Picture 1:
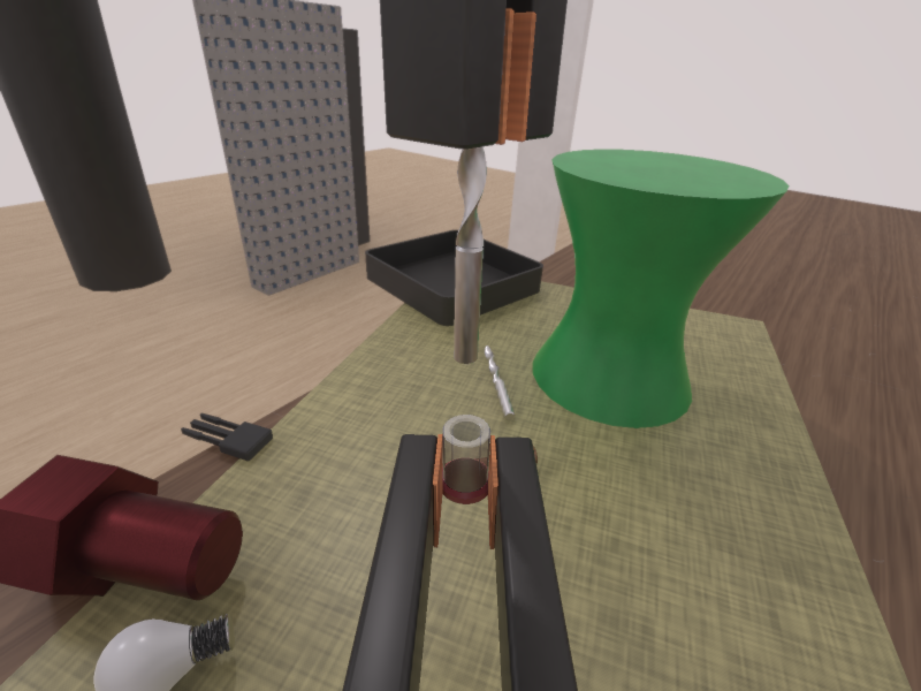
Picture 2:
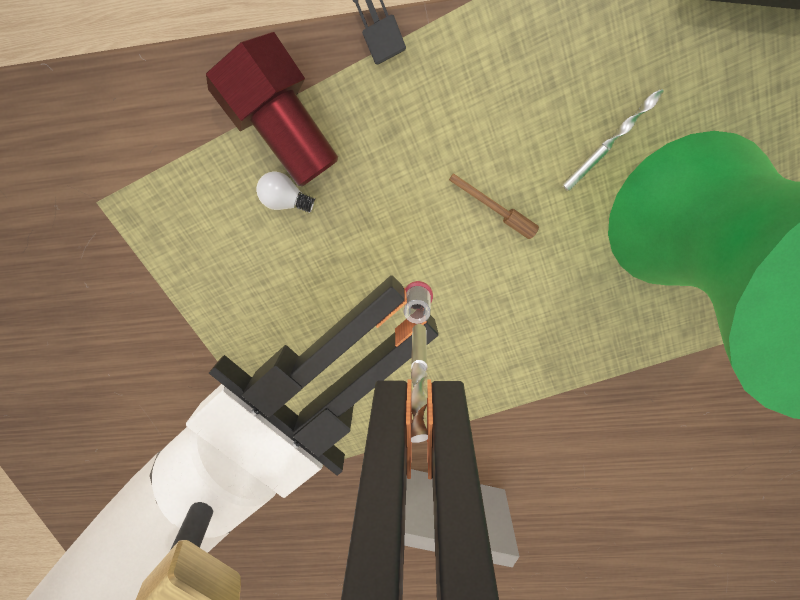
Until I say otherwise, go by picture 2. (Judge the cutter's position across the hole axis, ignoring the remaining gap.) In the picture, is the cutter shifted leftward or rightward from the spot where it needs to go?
It's shifted rightward.
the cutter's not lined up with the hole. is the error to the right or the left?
to the right
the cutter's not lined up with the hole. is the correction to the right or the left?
to the left
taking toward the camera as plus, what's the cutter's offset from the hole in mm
+2.7 mm
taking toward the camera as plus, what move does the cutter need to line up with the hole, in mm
-2.7 mm
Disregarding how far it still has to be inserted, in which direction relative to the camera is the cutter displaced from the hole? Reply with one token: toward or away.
toward
